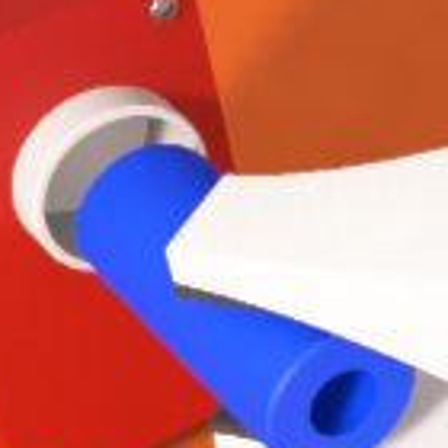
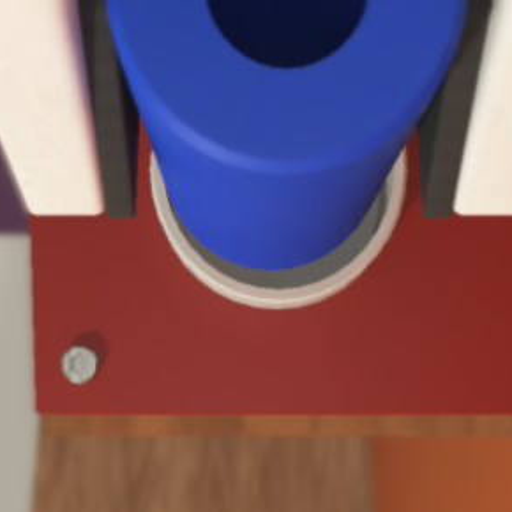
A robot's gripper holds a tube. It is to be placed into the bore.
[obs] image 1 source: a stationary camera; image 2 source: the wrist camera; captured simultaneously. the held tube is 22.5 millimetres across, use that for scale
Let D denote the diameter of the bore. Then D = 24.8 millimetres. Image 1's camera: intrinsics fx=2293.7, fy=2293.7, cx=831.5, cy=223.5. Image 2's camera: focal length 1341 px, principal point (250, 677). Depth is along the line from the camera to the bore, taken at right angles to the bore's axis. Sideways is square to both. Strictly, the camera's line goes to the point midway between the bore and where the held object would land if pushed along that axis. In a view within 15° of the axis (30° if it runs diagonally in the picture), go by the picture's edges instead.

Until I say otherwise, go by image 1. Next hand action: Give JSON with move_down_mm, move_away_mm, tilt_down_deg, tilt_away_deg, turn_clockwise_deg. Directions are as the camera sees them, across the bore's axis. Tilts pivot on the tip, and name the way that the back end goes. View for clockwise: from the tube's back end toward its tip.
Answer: {"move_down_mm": 0.3, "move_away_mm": 0.8, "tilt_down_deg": 0, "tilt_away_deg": 0, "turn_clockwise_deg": 0}

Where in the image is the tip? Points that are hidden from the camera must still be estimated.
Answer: (148, 212)

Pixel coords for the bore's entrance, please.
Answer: (123, 190)

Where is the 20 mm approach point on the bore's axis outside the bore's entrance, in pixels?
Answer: (188, 254)

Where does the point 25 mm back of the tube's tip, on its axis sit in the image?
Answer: (233, 294)

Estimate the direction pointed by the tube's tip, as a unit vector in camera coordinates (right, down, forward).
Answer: [-0.65, -0.46, 0.60]

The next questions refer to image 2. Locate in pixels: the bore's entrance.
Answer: (278, 169)

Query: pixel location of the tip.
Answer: (272, 154)

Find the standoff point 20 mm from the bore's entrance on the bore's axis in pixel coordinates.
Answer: (283, 129)

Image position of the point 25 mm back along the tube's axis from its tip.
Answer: (277, 95)

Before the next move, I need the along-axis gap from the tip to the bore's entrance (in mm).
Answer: 8 mm

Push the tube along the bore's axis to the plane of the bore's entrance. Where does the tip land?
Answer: (270, 170)

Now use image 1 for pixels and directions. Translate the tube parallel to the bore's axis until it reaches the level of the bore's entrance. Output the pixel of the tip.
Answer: (122, 186)
